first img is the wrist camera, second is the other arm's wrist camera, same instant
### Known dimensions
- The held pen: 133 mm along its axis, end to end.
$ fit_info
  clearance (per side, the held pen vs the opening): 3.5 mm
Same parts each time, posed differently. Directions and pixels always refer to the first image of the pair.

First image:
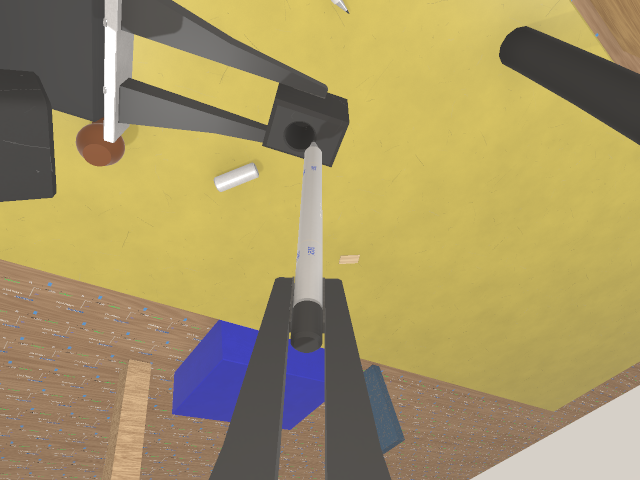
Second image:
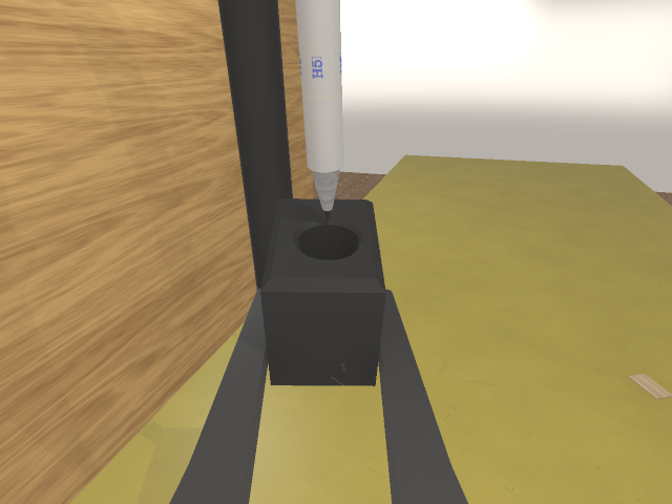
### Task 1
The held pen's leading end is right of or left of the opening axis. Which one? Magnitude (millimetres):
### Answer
7.4 mm right
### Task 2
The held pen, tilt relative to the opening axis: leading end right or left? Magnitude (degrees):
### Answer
1° left
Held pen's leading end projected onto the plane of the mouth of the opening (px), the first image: (313, 140)
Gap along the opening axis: 0.2 mm

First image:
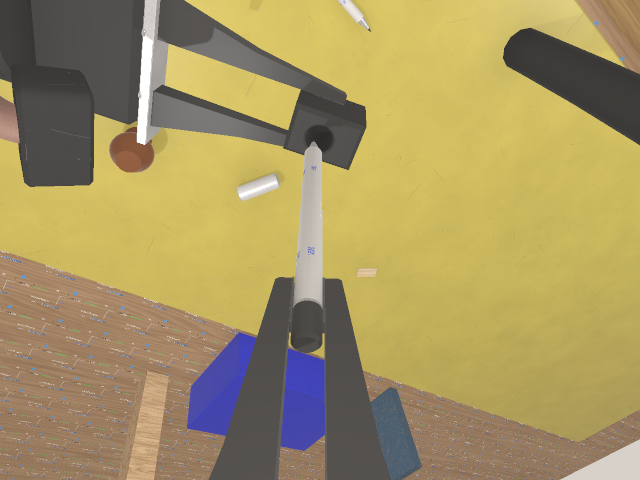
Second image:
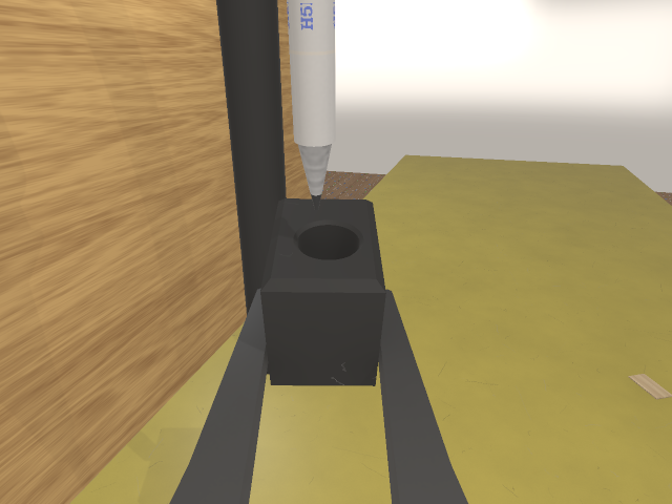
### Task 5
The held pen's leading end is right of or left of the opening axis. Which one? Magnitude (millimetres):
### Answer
2.6 mm left
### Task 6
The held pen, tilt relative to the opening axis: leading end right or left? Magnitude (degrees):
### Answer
4° left
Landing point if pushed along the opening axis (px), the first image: (315, 133)
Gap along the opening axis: 10.1 mm

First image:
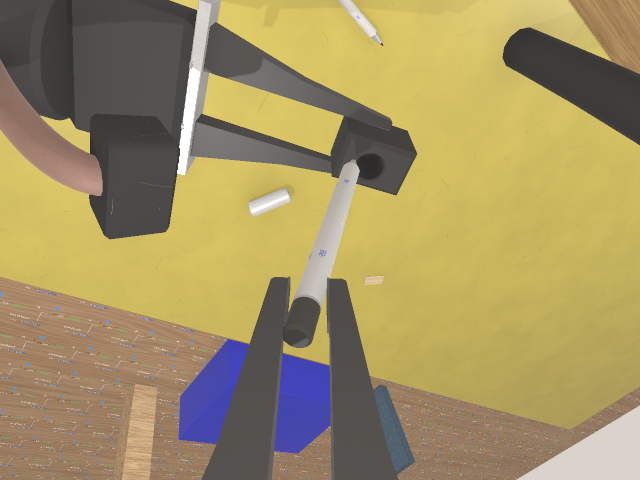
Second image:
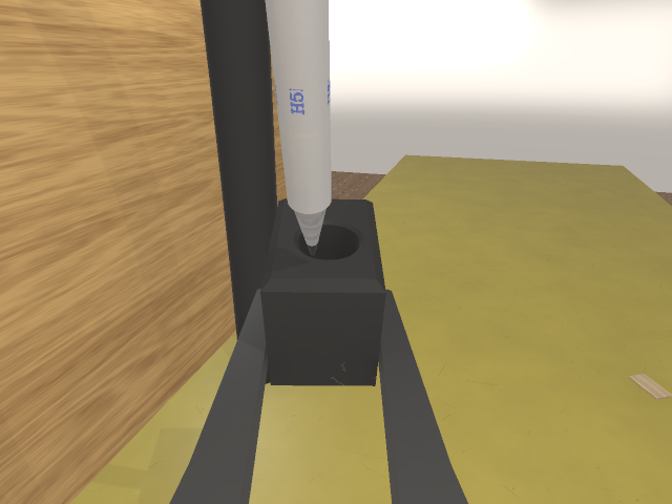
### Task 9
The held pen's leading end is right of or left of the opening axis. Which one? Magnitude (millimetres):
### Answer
7.2 mm left
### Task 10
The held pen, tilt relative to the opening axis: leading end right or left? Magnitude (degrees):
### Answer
9° right
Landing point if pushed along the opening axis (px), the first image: (354, 156)
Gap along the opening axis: 2.9 mm
